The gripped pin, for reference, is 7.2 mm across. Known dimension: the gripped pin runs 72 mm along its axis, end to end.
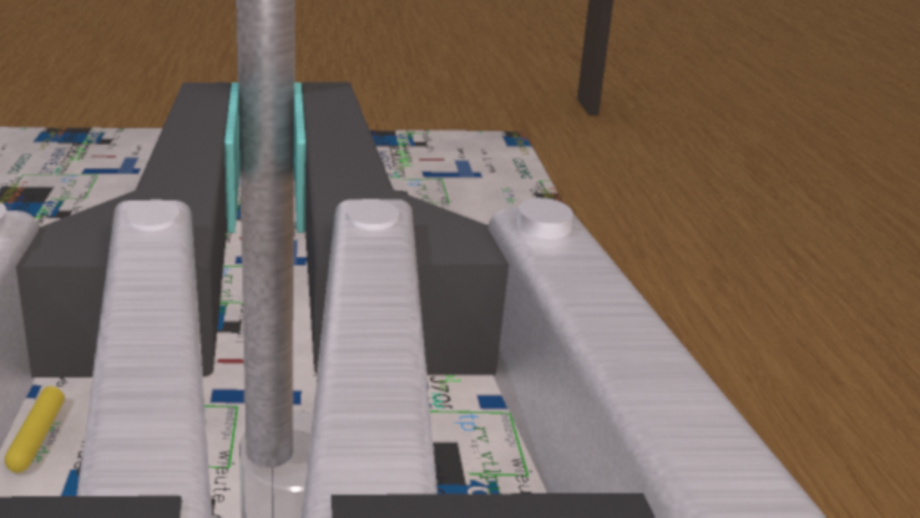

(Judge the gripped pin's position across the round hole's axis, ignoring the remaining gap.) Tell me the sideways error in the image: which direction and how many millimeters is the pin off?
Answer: Left, 4 mm
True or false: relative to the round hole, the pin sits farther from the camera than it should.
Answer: False
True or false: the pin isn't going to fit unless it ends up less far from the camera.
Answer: False
